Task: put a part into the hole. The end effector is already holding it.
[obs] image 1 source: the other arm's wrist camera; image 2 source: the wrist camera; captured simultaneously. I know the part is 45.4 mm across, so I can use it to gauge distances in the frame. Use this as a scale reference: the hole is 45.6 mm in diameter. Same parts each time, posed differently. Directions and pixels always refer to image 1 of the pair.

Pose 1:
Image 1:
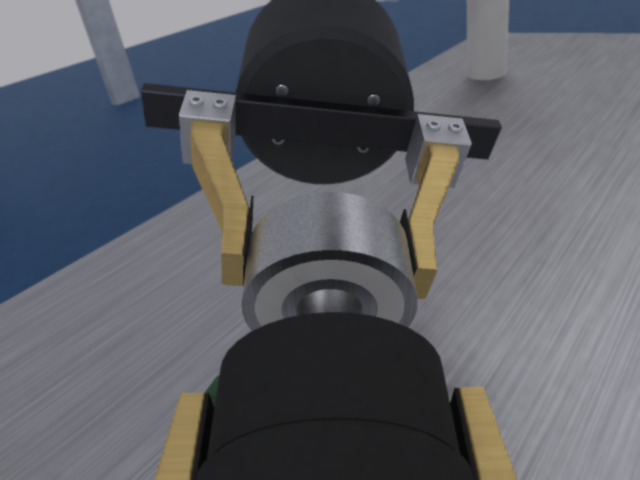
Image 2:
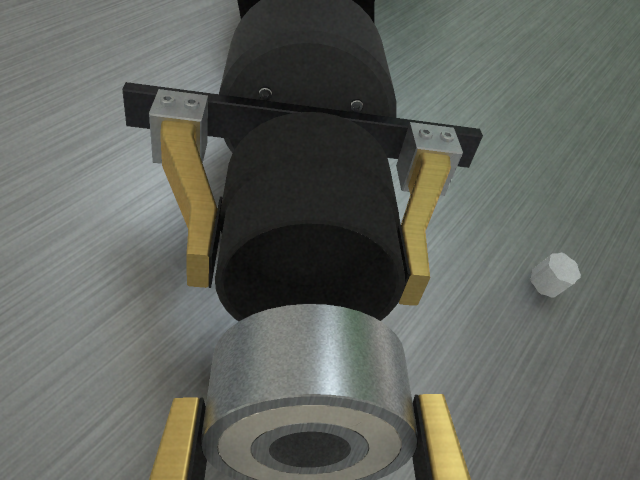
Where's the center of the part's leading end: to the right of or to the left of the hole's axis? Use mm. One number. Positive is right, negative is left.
+0.1

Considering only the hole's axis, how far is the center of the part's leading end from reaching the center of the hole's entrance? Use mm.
21.2 mm

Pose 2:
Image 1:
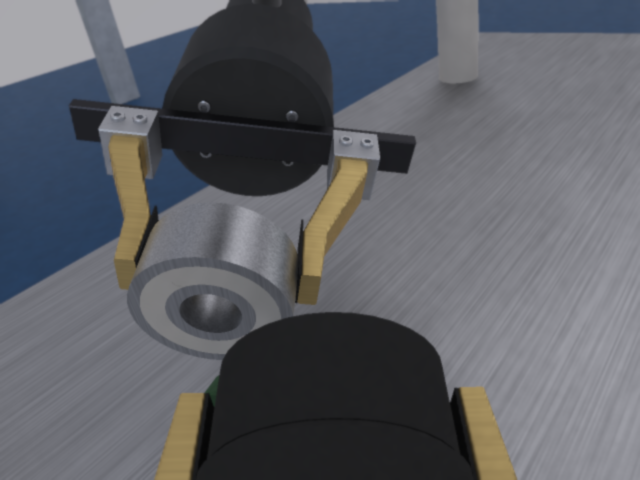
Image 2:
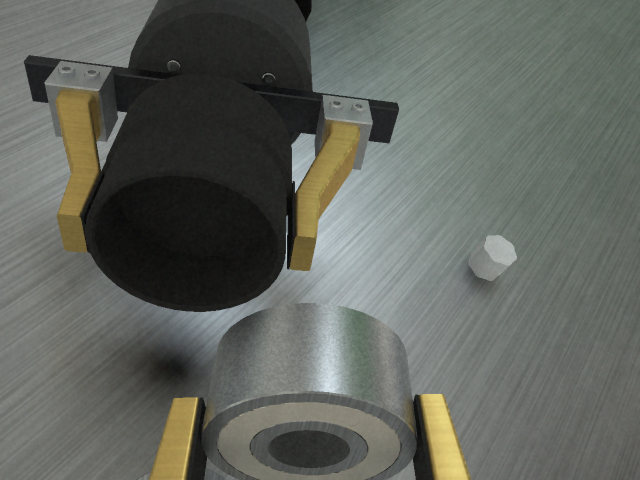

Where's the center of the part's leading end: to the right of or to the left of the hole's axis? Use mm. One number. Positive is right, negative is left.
-30.9

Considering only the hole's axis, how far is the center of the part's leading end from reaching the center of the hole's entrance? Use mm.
25.8 mm
